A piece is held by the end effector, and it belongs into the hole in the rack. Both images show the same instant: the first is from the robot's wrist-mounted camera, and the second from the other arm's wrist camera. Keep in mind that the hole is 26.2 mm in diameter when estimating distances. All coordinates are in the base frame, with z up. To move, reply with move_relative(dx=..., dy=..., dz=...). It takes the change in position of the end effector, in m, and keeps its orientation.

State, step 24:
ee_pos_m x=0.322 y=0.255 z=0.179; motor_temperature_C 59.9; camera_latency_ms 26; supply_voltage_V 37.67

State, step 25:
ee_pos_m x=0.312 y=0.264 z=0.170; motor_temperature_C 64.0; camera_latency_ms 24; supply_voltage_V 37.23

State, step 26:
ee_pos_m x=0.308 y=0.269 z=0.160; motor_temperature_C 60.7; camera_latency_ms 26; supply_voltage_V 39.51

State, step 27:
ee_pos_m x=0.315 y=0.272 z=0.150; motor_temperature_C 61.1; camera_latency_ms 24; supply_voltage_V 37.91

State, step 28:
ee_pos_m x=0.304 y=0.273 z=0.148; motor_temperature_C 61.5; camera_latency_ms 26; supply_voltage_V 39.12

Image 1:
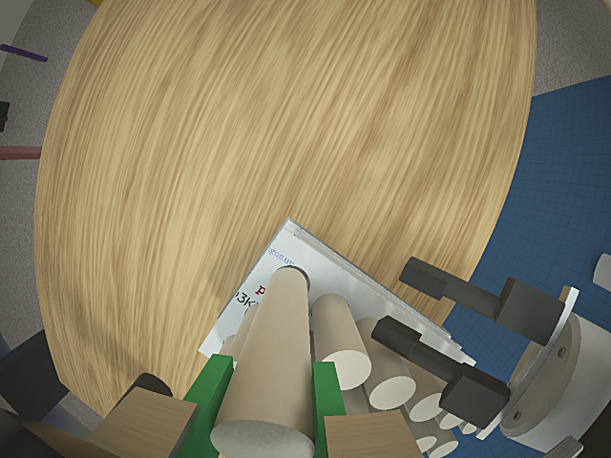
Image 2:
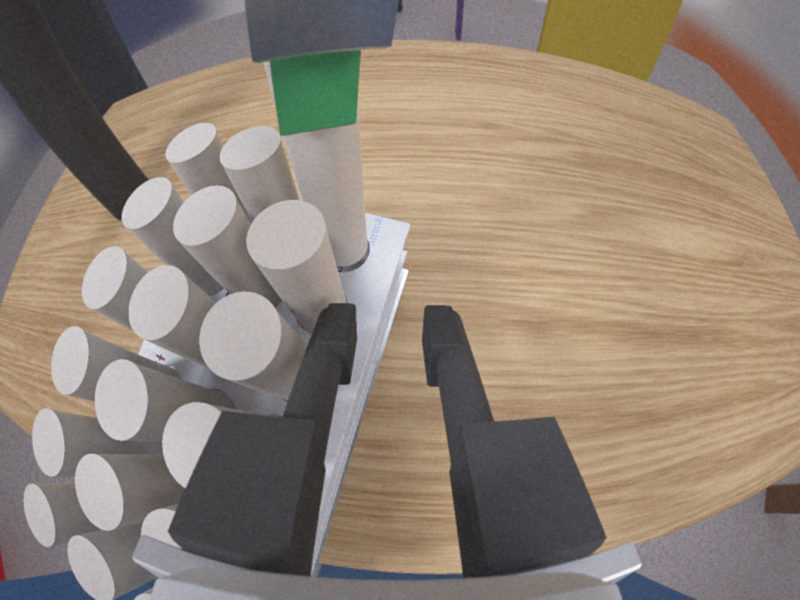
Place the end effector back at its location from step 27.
move_relative(dx=0.011, dy=-0.001, dz=0.002)
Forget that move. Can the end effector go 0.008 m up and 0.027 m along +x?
move_relative(dx=0.027, dy=0.000, dz=0.008)
